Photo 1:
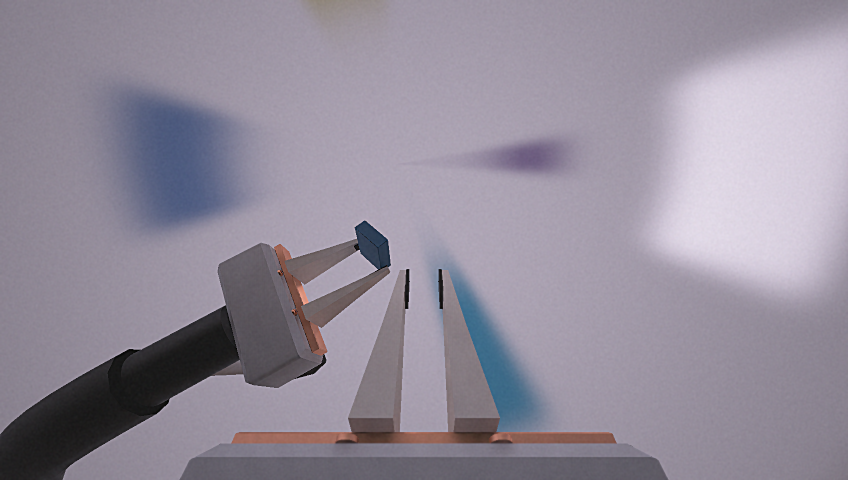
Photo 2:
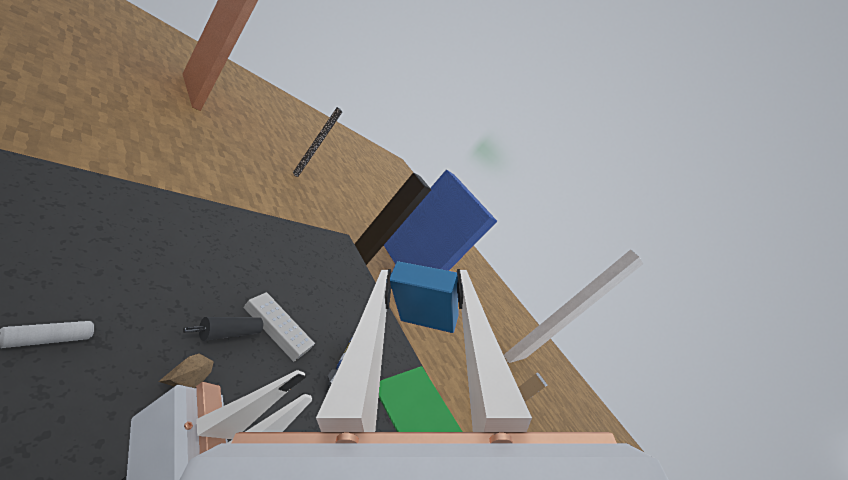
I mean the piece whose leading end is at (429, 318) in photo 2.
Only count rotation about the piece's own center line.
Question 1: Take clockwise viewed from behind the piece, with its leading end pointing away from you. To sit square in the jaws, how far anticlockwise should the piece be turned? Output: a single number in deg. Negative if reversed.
17
